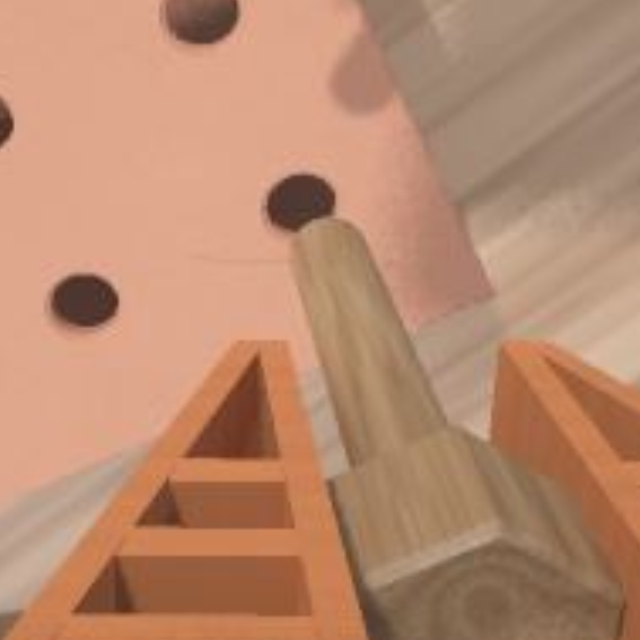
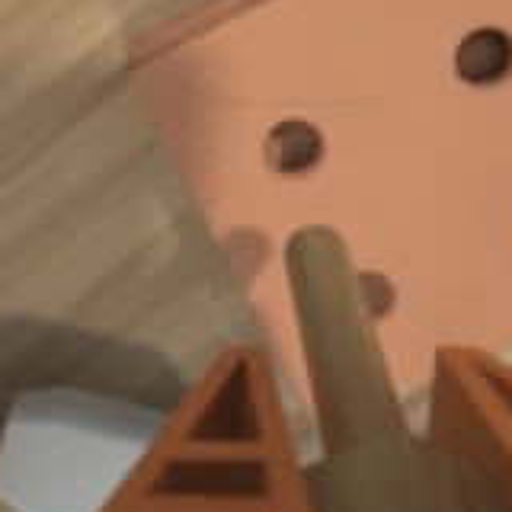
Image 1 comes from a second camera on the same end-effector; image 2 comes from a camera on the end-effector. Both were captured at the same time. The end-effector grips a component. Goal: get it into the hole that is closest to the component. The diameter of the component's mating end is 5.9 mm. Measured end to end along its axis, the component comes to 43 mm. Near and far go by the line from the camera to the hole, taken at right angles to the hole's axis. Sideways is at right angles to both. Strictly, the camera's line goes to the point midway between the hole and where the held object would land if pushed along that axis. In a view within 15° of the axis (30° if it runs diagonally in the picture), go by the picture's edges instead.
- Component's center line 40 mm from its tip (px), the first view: [461, 614]
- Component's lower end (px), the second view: [315, 253]
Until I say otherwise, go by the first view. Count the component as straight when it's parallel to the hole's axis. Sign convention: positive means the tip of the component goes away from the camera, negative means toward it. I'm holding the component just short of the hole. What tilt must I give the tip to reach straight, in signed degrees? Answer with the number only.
-2
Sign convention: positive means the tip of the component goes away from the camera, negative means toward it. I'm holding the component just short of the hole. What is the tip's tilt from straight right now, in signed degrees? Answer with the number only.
2
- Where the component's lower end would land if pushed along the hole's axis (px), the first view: [302, 165]
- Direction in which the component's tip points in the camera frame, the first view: [0.00, -0.31, 0.95]
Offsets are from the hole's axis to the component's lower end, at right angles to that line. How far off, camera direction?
4.1 mm too close to the camera.
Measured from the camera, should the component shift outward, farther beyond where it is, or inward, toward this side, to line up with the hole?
Outward
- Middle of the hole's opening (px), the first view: [302, 209]
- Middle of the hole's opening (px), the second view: [292, 149]
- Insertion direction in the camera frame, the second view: [0.02, -0.35, 0.94]
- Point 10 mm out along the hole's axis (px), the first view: [316, 259]
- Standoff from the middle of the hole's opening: 17.4 mm
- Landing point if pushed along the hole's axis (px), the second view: [292, 185]
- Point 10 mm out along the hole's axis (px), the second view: [305, 182]
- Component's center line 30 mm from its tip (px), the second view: [372, 464]
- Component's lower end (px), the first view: [328, 253]
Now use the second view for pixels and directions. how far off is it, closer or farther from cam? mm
farther, 4.0 mm
